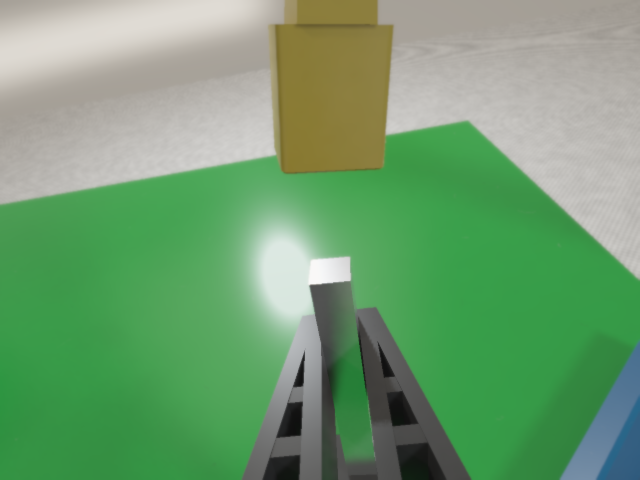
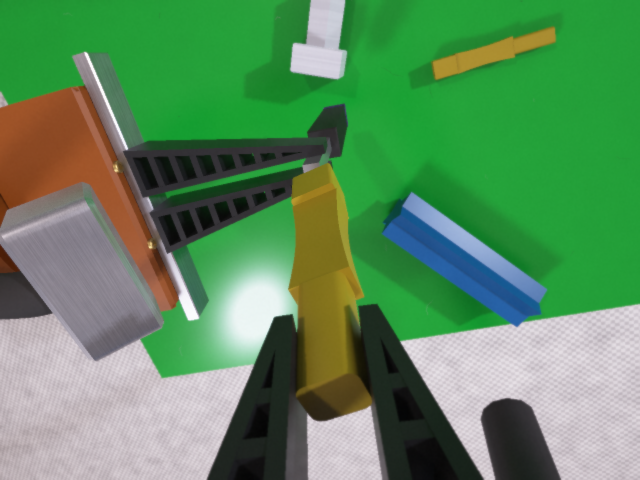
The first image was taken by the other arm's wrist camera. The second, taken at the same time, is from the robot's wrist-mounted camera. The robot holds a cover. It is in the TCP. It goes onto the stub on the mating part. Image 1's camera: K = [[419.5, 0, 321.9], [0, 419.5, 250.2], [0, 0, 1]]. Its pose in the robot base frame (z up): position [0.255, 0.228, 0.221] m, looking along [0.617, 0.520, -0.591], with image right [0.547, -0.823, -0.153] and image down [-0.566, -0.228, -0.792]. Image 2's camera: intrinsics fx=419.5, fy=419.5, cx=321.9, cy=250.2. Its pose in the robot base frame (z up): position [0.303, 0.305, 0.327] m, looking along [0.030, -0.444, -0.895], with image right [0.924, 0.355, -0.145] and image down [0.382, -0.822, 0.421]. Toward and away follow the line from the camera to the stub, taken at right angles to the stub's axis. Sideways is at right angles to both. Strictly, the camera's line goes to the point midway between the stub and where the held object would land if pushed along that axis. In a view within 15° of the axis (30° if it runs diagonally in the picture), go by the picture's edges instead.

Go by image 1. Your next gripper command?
Swing the cover's tail end 8.9° left and 4.7° to the near side, pivoting on its leading end. Roll it 13.1° clockwise, as seen from its tail end. Shift the cover 1.8 mm left and 3.4 mm to the near side. Then guide it straight on.

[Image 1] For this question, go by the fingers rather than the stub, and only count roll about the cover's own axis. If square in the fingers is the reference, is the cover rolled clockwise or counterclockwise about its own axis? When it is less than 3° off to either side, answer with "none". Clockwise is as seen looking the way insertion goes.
Counterclockwise

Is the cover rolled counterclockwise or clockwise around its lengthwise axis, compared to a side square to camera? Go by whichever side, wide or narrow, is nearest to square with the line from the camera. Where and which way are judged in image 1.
Counterclockwise

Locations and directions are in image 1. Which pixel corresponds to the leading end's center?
(325, 158)

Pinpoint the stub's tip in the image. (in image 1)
(329, 270)

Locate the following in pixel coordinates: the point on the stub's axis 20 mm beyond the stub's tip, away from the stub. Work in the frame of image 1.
(308, 143)

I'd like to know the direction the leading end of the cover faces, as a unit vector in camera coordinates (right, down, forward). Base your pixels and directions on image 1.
[0.00, 0.88, 0.47]

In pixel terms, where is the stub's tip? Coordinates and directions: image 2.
(312, 172)

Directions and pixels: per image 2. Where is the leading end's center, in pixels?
(318, 187)

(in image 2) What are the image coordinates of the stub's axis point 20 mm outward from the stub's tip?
(305, 188)

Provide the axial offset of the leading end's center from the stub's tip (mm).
16.5 mm

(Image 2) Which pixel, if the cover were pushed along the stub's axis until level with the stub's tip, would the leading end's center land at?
(322, 174)

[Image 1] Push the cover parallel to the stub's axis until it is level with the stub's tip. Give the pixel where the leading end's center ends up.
(339, 255)
